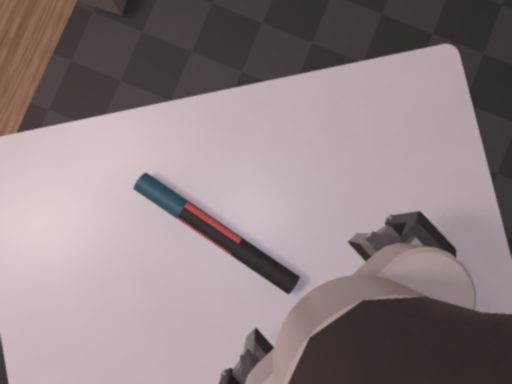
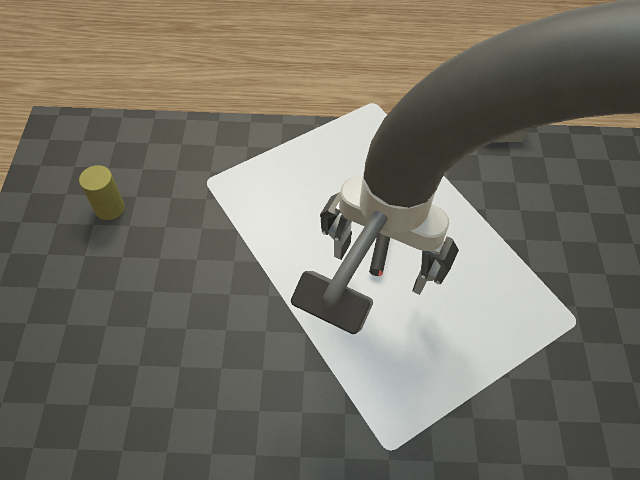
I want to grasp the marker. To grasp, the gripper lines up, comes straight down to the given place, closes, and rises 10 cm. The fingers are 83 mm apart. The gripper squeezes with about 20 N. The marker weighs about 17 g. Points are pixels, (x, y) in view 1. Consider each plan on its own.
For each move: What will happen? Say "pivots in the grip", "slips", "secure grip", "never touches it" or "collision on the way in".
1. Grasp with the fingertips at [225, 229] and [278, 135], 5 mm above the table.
collision on the way in
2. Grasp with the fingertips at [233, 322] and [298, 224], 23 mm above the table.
never touches it
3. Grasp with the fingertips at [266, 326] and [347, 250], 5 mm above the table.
slips
